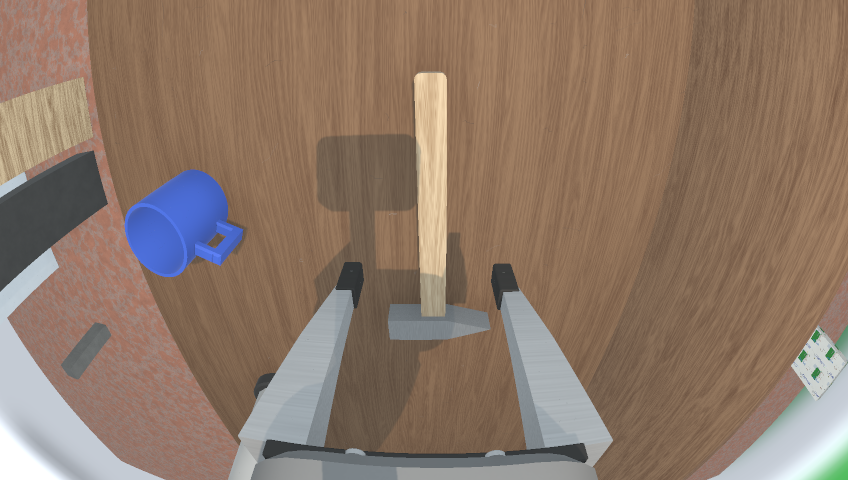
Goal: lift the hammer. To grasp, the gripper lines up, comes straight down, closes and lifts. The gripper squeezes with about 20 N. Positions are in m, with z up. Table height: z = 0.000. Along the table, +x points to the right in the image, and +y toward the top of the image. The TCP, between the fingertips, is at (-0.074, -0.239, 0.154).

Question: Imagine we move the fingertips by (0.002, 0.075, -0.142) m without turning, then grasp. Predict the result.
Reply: It swings in the fingers, since they grip too far from its center of mass.

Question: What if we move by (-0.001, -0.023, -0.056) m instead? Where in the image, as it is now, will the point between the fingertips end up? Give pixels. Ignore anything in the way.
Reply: (426, 253)

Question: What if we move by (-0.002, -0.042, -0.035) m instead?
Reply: (423, 294)

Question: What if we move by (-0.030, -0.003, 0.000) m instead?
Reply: (368, 277)

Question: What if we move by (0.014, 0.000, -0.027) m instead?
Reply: (452, 245)
